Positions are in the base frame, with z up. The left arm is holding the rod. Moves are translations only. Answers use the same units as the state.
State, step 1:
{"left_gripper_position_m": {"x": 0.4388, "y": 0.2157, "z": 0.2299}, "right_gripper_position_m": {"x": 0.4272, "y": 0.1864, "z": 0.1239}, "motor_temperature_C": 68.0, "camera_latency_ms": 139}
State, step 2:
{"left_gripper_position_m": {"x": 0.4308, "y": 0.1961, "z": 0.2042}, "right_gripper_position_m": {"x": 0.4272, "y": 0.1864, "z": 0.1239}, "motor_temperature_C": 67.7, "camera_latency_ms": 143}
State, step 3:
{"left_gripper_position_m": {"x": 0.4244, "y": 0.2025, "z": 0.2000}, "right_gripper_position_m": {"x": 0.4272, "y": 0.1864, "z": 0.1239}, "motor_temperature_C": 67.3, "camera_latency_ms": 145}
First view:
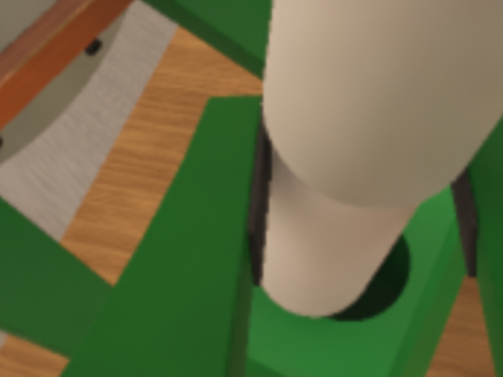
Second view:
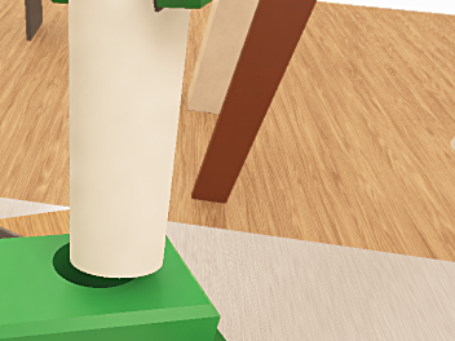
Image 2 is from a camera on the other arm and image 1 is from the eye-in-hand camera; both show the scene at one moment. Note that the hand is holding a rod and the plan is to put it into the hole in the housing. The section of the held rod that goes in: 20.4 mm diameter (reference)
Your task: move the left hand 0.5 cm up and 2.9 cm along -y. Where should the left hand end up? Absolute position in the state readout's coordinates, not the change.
{"x": 0.4244, "y": 0.1735, "z": 0.2050}
